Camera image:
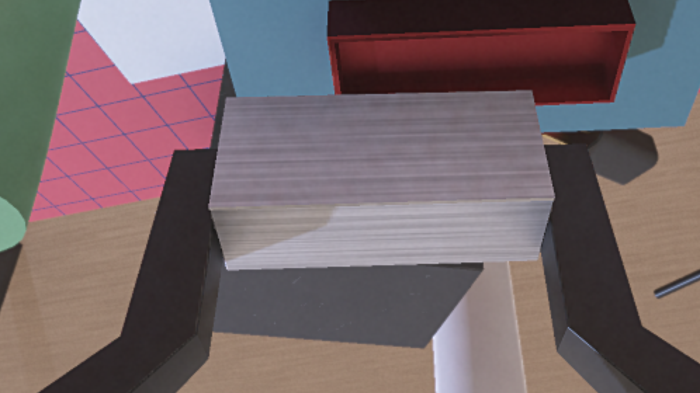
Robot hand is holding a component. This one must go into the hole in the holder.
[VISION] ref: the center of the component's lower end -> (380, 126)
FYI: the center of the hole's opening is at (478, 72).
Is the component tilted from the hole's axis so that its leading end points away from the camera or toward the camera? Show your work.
Leading end at (380, 126)
20 mm back along its center line: (383, 230)
If it were straight, that would be at (382, 232)
The difference has a component of 1.8 px toward the camera
At about 3.33 px/mm, that's 1.8 / 3.33 = 0.5 mm
Its back end leans asin(0.5 / 20) = 1° that way, so its leading end points away from the camera
Final answer: Away

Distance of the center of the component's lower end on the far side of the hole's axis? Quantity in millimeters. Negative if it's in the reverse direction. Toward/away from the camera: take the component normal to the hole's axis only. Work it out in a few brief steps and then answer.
Leading end at (380, 126), hole at (478, 72)
Gap along the axis ≈ 12.1 mm
Pushed straight in, it lands at (379, 73)
Its miss has a component of 6.9 px toward the camera
Scale that way ≈ 3.55 px/mm
Offset = 6.9 / 3.55 = 1.9 mm
Final answer: -1.9

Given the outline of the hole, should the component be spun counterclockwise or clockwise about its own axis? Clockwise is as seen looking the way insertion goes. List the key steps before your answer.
Across its leading end, its midline runs from (234, 130) to (524, 123)
Matched to the hole, that would run from (235, 134) to (525, 119)
So it's rolled about 2° clockwise
Final answer: Counterclockwise

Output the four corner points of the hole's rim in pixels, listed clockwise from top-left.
(334, 42), (628, 30), (609, 100), (343, 111)

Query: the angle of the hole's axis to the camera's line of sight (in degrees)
50 degrees

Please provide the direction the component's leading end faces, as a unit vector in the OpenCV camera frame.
[-0.04, -0.70, 0.72]
